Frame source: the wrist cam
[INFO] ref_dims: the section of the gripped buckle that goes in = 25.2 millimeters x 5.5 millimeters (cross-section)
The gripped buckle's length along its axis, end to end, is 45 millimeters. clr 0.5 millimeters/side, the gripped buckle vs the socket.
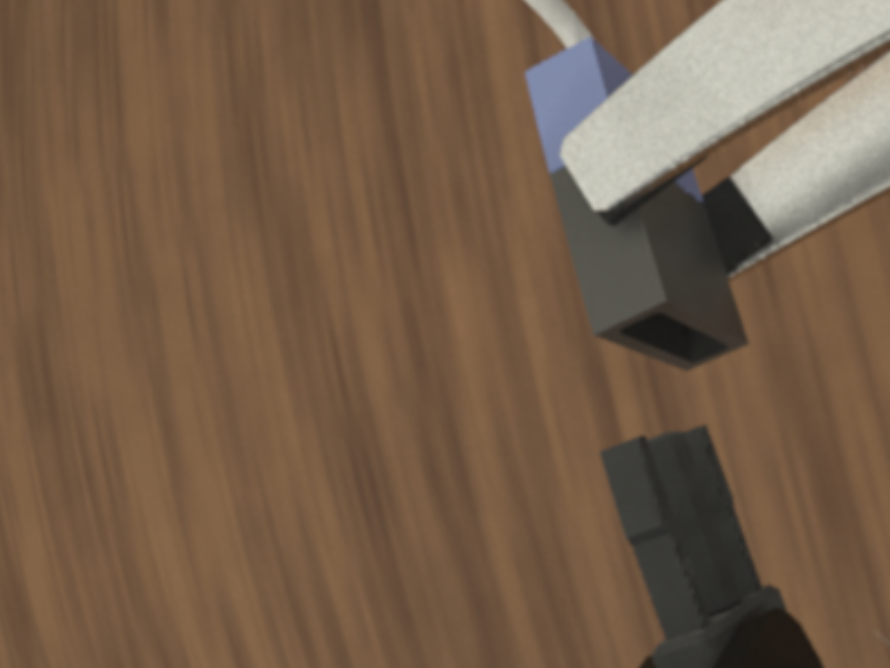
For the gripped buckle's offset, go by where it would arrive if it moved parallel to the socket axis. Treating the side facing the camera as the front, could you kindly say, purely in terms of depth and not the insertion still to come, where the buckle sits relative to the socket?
In front of it

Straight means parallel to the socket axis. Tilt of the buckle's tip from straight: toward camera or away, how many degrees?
Toward, 10°

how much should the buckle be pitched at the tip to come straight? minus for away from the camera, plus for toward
-10°

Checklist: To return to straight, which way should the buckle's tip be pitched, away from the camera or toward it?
The tip should be pitched 10° away from the camera.

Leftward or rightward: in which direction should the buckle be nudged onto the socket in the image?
Rightward

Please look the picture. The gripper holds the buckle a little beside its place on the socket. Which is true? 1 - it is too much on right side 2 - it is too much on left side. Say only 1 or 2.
2

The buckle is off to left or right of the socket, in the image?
Left
